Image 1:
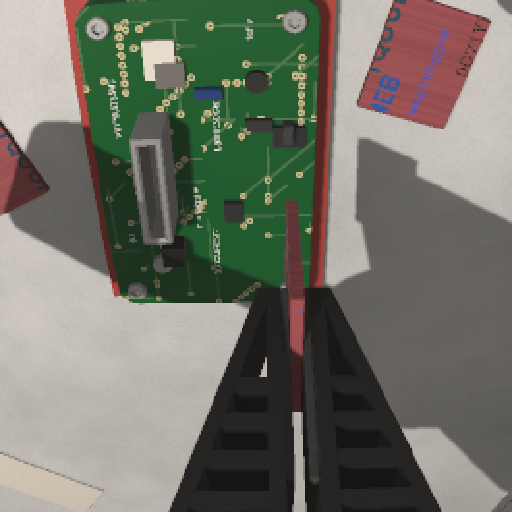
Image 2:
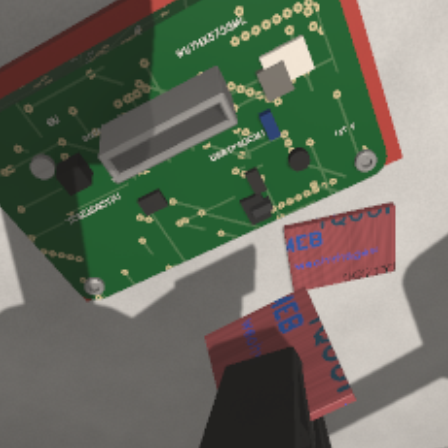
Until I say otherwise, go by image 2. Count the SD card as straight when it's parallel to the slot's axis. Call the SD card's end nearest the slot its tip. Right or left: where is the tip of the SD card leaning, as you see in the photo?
left

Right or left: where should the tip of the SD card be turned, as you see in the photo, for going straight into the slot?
right

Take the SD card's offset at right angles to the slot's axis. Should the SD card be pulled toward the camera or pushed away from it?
pulled

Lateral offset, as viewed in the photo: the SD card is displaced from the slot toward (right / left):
Right

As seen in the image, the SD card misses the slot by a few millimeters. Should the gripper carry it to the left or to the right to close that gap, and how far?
To the left, 13.0 mm
